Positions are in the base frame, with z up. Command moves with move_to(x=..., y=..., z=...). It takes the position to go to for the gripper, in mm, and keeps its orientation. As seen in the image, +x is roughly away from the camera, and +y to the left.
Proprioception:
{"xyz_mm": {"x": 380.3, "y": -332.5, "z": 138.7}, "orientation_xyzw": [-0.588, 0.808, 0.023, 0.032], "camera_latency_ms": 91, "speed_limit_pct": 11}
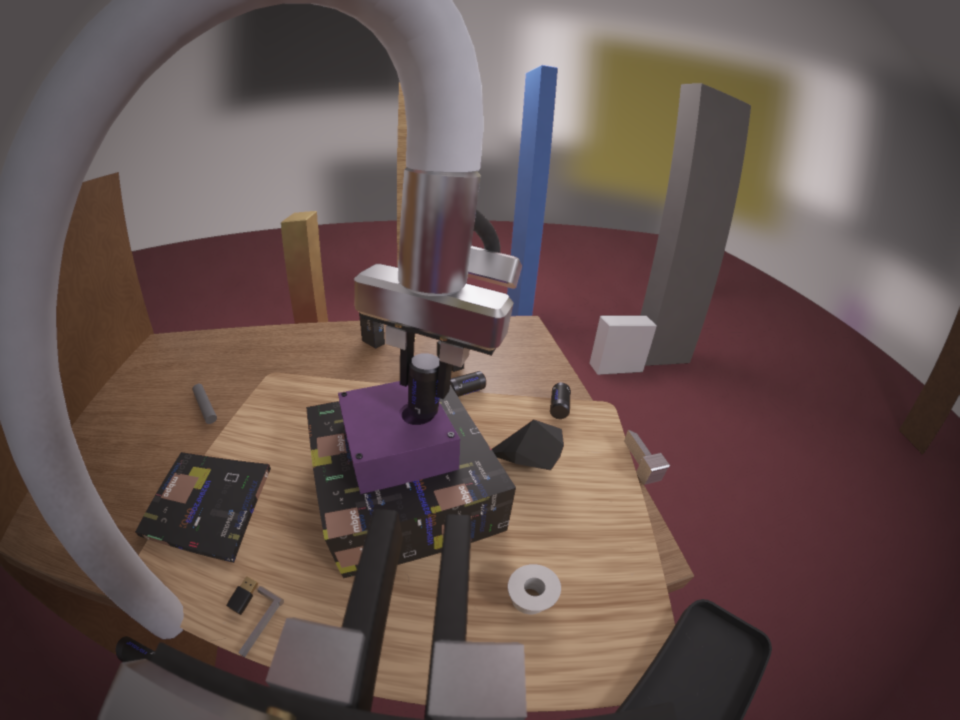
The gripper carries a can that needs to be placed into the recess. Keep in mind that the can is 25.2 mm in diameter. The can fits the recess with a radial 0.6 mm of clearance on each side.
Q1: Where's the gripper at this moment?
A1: {"x": 380.3, "y": -332.5, "z": 138.7}
